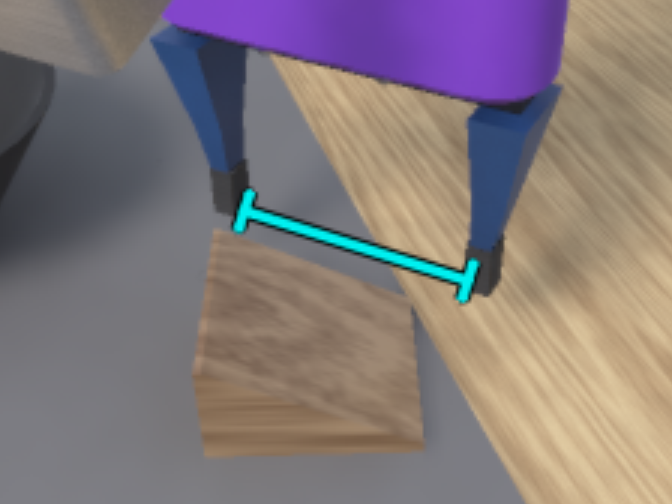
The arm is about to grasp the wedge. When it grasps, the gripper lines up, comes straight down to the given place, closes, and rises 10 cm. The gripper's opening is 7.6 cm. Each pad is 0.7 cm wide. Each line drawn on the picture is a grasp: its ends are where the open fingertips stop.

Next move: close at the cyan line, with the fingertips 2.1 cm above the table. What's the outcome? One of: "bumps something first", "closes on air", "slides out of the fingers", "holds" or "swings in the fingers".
closes on air
